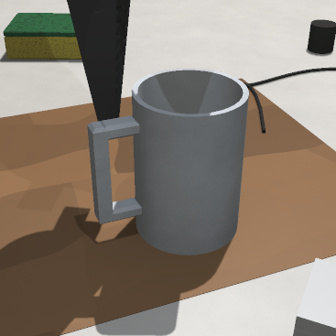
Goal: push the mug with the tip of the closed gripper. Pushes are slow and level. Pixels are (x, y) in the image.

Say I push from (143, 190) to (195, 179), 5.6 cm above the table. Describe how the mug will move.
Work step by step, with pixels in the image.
In the image, it goes mostly right.
The center of mass is at (178, 170). Projected to the push's height, it's at (179, 153).
The push's line passes below the center of mass.
Pushing right, below the center of mass, turns it counterclockwise.
Answer: It slides, and turns counterclockwise by about 35° (seen from above).
